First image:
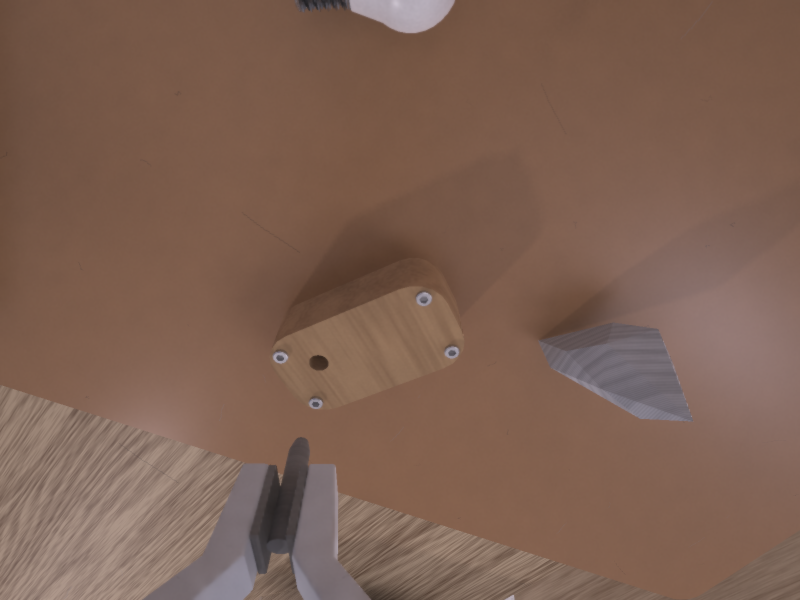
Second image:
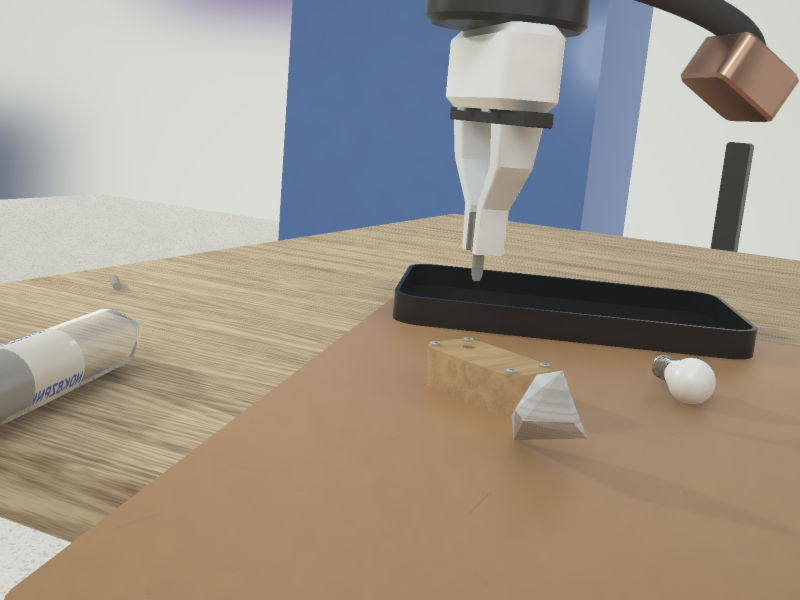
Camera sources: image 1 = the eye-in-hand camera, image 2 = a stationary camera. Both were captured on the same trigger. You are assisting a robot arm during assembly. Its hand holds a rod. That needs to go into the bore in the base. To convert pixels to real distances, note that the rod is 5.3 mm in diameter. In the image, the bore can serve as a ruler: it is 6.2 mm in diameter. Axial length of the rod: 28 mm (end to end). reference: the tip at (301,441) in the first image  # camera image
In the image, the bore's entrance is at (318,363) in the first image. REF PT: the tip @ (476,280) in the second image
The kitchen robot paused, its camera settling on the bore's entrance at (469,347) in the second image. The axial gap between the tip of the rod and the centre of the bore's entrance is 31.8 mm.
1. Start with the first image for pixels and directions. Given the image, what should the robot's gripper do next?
It's lined up and straight, so push it straight in.
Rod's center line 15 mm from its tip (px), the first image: (290,492)
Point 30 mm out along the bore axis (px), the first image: (302,436)
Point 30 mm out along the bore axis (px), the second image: (476,284)
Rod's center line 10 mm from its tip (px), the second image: (478,259)
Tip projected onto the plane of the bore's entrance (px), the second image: (469,347)
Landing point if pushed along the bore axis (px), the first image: (318,363)
